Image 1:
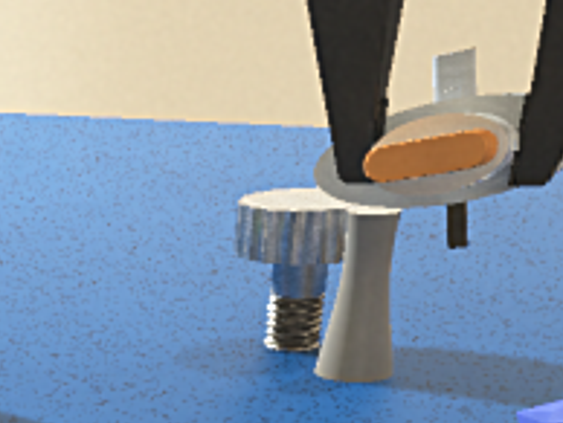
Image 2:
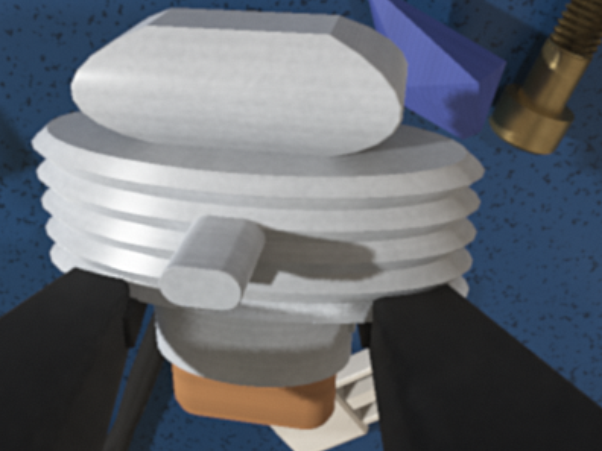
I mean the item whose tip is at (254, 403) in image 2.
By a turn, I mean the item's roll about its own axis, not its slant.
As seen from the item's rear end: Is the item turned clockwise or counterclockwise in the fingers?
Clockwise
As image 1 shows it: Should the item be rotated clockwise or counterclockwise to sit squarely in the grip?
Clockwise
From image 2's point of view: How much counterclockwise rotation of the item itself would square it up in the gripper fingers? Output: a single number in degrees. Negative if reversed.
11
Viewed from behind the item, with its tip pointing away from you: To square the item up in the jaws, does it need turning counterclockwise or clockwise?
Counterclockwise
